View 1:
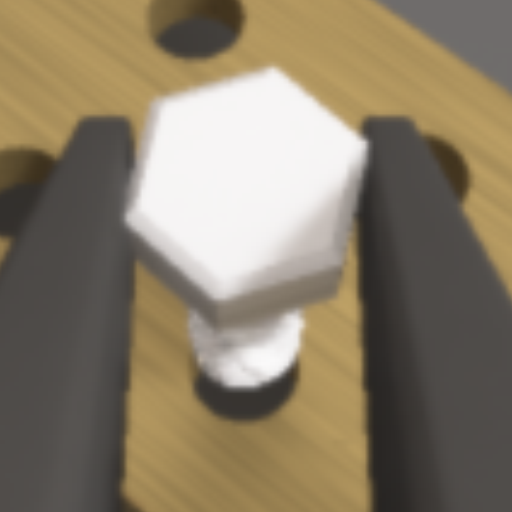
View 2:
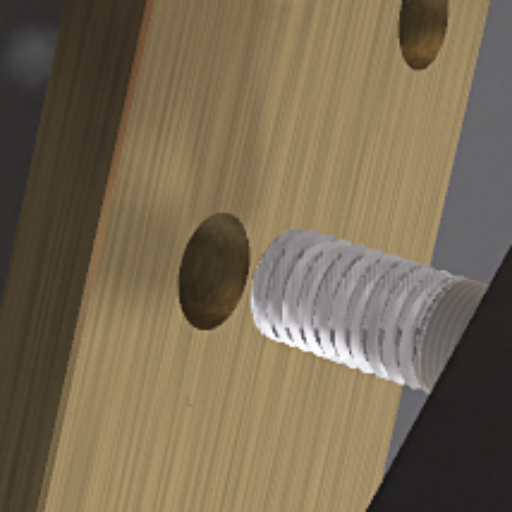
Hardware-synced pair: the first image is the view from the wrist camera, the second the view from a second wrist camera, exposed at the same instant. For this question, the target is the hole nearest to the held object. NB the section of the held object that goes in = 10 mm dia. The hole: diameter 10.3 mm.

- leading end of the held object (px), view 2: (285, 282)
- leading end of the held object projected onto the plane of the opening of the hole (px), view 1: (244, 361)
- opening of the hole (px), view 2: (215, 271)
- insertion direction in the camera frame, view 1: [0.00, 0.44, 0.90]
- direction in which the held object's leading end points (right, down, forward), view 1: [0.00, 0.35, 0.94]
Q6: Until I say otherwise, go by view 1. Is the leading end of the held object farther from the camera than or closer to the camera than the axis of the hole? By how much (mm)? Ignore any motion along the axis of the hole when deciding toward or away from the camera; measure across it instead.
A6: 1 mm farther
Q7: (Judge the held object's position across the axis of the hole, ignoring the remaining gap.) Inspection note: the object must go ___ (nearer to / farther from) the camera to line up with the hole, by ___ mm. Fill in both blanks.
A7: Nearer to, 1 mm
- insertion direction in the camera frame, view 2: [-0.92, -0.23, 0.33]
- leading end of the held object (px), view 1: (244, 334)
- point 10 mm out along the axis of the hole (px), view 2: (315, 295)
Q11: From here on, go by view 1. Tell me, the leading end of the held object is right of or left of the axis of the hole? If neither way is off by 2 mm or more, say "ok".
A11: ok
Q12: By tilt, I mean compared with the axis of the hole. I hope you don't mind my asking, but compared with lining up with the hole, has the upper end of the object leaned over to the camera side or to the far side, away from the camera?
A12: Camera side
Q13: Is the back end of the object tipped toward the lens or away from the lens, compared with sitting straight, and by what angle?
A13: Toward the lens, 5.8°
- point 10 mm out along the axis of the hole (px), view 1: (243, 327)
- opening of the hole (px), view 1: (243, 370)
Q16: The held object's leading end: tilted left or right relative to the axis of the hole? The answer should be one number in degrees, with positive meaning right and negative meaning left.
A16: -0.2
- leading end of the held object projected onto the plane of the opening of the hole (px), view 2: (220, 267)
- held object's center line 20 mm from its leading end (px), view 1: (245, 258)
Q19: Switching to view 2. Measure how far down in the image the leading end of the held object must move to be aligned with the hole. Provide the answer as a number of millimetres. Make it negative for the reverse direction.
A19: 0
